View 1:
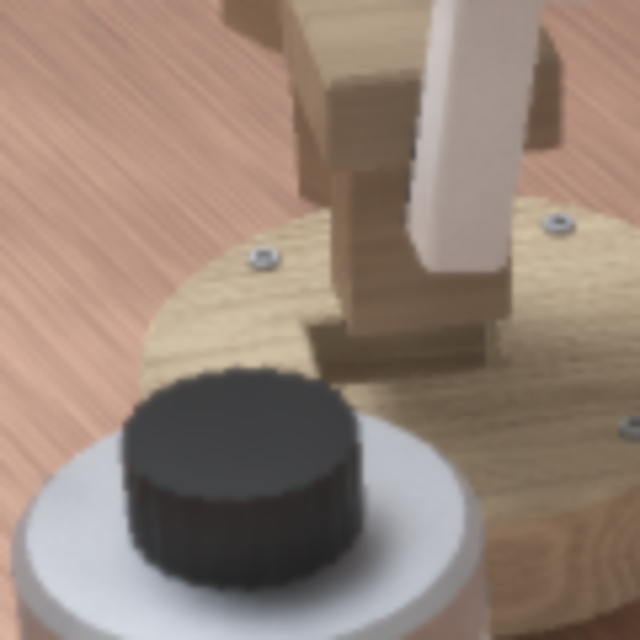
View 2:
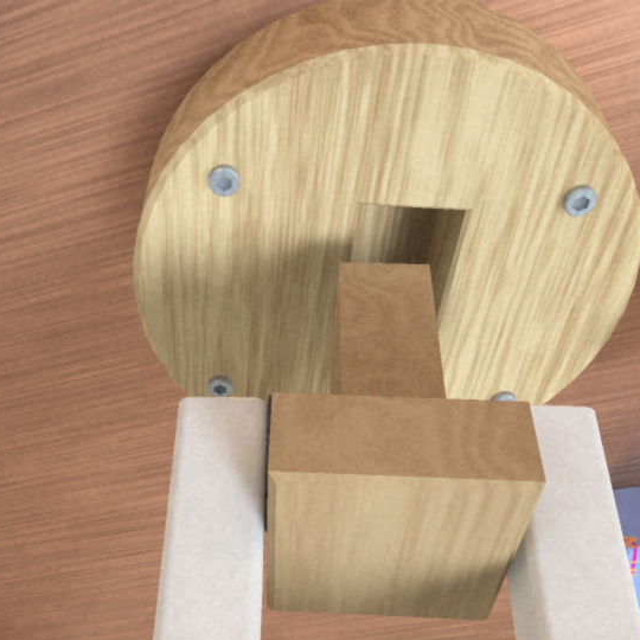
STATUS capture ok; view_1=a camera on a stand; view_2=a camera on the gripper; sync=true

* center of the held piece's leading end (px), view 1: (421, 301)
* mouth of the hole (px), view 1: (404, 341)
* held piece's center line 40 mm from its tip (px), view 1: (420, 42)
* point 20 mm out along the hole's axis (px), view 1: (397, 216)
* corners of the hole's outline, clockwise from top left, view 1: (305, 321), (483, 299), (504, 362), (322, 385)
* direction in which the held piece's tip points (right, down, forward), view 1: [-0.06, 0.81, 0.58]
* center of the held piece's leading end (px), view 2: (376, 319)
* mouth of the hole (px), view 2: (398, 277)
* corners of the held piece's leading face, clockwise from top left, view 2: (339, 262), (429, 264), (409, 370), (330, 367)
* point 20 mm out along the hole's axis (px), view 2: (410, 359)
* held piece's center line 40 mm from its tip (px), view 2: (388, 528)
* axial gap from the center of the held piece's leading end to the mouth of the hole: 8.7 mm
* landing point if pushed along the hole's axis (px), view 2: (373, 286)
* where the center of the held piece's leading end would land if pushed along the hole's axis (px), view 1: (423, 355)
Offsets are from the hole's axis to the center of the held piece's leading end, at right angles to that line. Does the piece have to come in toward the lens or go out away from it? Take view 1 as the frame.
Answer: out
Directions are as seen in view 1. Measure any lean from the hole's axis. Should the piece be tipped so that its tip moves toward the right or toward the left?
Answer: Its tip should move toward the right.
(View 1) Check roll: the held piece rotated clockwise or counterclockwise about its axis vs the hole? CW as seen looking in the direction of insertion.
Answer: counterclockwise
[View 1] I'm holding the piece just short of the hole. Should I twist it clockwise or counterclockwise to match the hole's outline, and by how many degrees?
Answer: Clockwise, 2.9 degrees.
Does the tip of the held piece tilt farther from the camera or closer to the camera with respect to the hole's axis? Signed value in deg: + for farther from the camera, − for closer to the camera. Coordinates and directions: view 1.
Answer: +0.9
